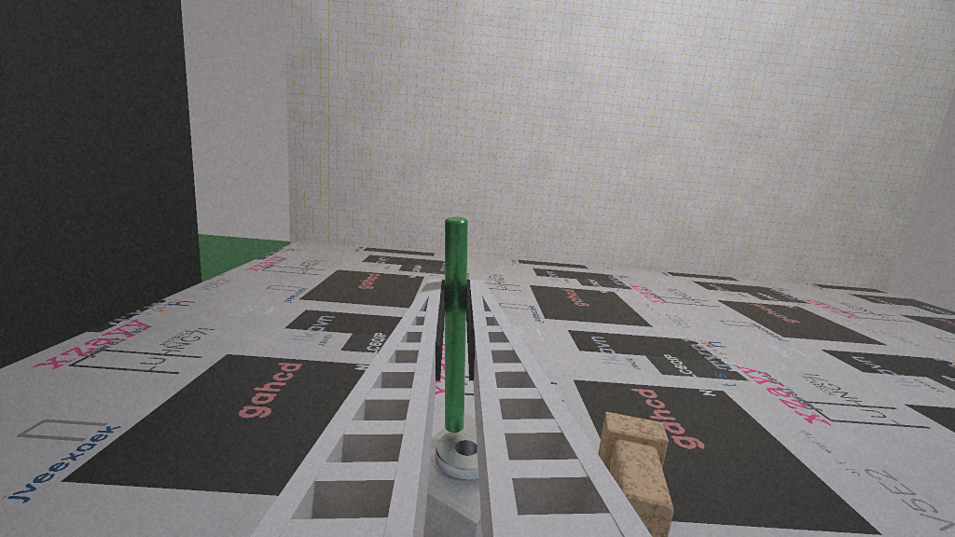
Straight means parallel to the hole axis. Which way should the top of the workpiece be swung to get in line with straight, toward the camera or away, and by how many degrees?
Away from the camera, 5°

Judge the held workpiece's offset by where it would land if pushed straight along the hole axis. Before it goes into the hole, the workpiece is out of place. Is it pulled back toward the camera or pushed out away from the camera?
Pushed out

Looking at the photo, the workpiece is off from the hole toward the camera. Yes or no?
No

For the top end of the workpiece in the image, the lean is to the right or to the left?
left

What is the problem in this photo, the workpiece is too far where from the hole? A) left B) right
A

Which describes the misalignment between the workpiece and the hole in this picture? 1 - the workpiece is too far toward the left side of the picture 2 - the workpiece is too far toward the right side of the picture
1

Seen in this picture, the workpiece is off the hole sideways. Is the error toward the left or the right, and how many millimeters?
Toward the left, 5 mm
